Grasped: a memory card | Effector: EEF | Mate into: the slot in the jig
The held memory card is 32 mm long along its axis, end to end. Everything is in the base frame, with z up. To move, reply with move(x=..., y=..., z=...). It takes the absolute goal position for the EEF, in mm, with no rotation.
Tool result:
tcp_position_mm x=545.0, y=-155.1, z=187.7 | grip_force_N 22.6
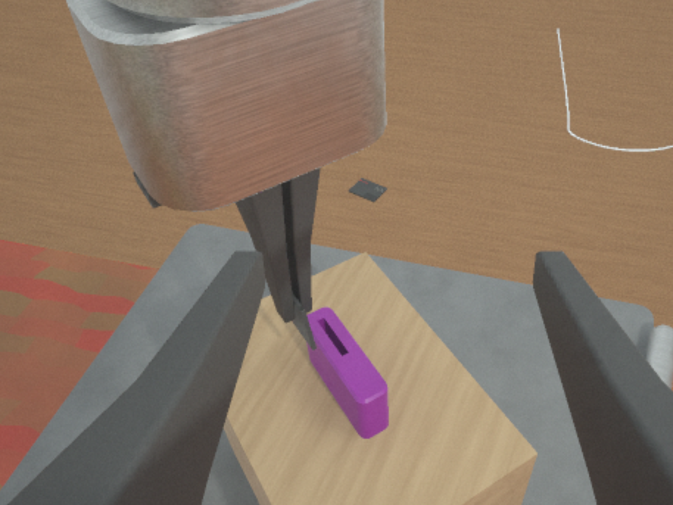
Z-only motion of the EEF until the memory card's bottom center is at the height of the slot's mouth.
move(x=545.0, y=-155.1, z=181.6)
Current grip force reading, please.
22.6 N
